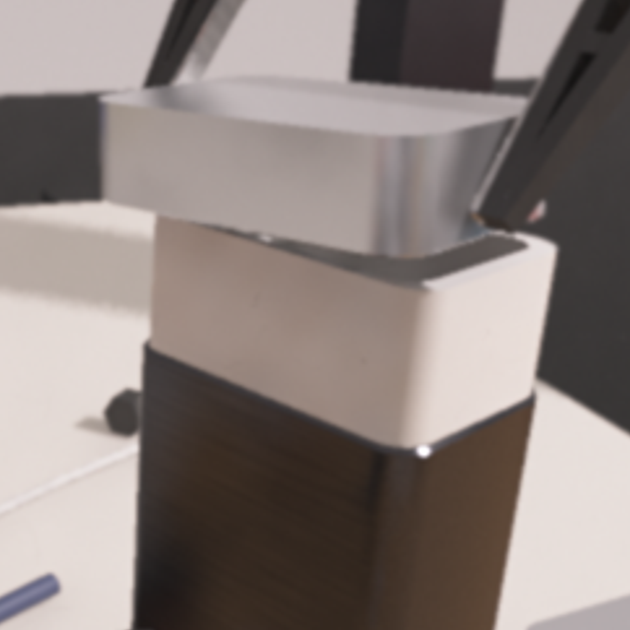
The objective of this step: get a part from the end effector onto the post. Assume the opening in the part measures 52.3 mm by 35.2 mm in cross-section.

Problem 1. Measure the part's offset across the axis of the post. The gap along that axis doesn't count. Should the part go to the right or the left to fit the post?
It should go to the right.
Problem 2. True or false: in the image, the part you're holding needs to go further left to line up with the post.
False
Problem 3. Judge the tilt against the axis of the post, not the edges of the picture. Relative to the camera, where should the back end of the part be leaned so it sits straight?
Toward the camera
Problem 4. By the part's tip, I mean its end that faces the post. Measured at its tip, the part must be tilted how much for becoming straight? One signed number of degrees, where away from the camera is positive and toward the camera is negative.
+2°
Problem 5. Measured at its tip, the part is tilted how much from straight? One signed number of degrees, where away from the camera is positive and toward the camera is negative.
-2°
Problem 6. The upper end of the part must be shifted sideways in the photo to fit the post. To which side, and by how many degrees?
Right, 3°
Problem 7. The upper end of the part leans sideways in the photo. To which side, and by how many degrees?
Left, 3°
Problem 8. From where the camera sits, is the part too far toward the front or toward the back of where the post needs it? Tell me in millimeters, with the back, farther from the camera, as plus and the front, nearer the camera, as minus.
-6 mm
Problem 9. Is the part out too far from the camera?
No
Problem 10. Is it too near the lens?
Yes
